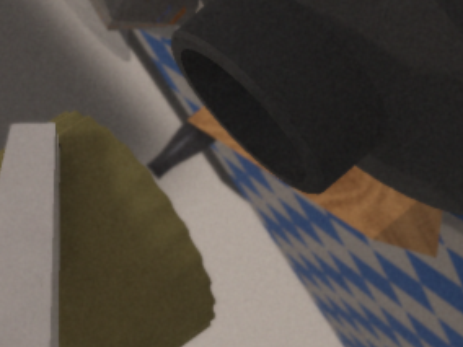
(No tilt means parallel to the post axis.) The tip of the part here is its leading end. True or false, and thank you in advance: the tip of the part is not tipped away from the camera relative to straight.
False

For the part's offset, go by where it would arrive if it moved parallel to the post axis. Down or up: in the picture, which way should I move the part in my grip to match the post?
up

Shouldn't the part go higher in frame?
Yes

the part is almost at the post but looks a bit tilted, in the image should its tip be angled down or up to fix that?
its tip should be angled up.
